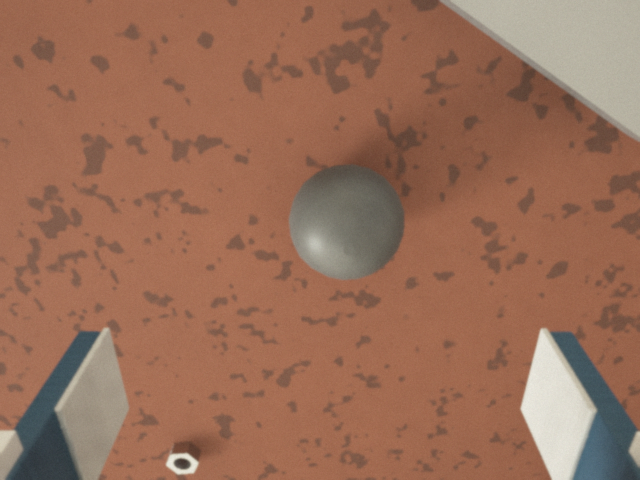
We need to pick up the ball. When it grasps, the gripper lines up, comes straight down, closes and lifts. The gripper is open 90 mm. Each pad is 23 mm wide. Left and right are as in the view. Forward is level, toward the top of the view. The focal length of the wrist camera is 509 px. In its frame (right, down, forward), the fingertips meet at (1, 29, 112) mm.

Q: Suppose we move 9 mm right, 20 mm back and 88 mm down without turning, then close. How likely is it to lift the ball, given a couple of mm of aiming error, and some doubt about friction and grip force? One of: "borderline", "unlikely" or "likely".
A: likely
